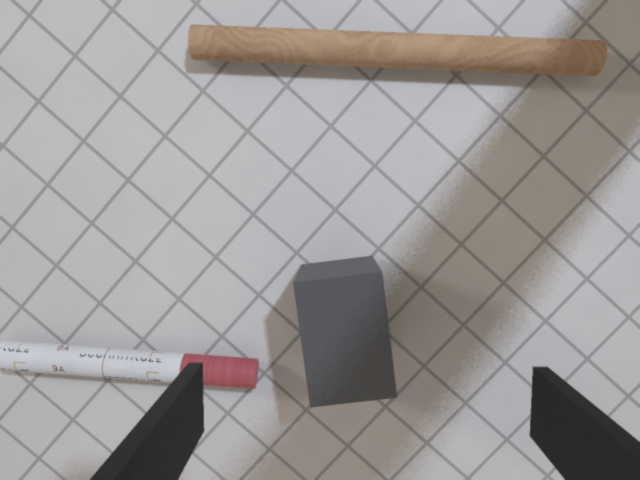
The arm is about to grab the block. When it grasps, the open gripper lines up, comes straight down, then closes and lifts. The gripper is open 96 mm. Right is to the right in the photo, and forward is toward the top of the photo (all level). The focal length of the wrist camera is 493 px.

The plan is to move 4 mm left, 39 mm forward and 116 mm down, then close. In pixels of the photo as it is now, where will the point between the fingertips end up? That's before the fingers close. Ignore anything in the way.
[344, 234]

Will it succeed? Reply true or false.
false
